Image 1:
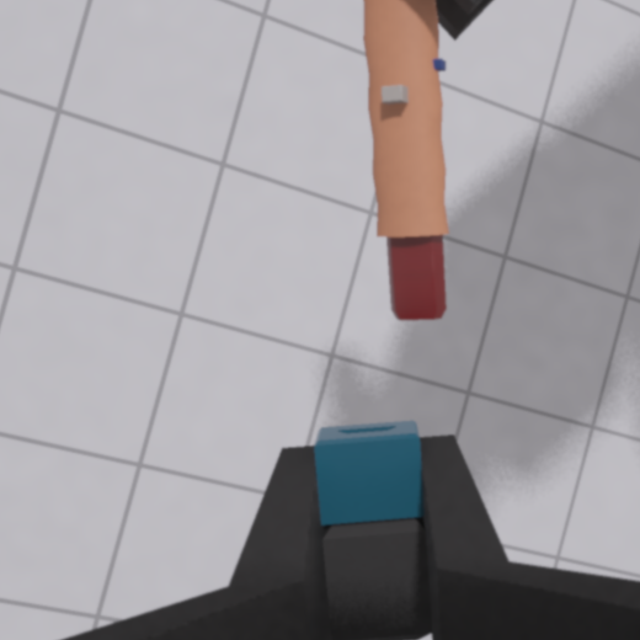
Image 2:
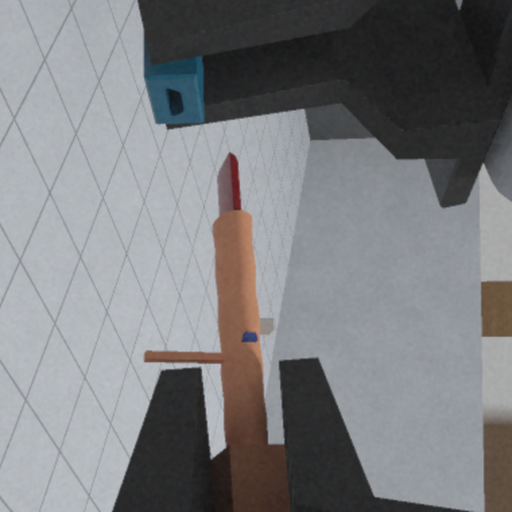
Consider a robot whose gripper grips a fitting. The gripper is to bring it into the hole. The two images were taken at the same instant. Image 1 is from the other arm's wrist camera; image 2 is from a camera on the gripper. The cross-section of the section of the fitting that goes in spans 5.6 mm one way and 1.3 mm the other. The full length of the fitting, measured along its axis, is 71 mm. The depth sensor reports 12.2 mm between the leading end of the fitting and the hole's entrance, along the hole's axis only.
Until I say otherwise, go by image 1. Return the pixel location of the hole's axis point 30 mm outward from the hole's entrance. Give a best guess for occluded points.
(344, 139)

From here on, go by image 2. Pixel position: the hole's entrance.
(175, 102)

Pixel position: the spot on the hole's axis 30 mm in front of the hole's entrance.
(175, 324)

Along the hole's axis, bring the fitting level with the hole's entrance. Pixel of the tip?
(225, 73)

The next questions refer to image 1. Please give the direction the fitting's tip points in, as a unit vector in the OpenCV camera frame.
[0.05, 0.97, 0.22]

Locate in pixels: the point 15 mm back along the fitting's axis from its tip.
(408, 158)

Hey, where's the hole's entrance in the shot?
(367, 430)

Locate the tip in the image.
(417, 319)

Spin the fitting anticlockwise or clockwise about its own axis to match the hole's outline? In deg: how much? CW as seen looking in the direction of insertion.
19 deg anticlockwise

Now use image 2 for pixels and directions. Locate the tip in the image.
(227, 162)

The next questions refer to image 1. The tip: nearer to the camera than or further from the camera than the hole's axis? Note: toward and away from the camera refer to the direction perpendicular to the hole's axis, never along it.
Nearer

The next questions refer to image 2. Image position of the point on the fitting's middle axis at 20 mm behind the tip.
(238, 322)

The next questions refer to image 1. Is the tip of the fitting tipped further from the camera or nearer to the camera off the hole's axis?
Further

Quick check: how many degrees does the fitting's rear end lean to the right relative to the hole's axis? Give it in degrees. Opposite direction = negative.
0

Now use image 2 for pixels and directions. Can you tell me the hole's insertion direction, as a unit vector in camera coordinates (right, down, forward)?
[-0.06, -0.93, 0.35]

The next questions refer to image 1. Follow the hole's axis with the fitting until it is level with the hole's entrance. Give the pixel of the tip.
(425, 442)

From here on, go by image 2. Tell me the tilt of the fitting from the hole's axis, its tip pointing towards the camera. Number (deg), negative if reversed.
0

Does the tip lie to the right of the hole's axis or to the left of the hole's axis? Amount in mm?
6.3 mm right

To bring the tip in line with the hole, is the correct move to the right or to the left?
Left
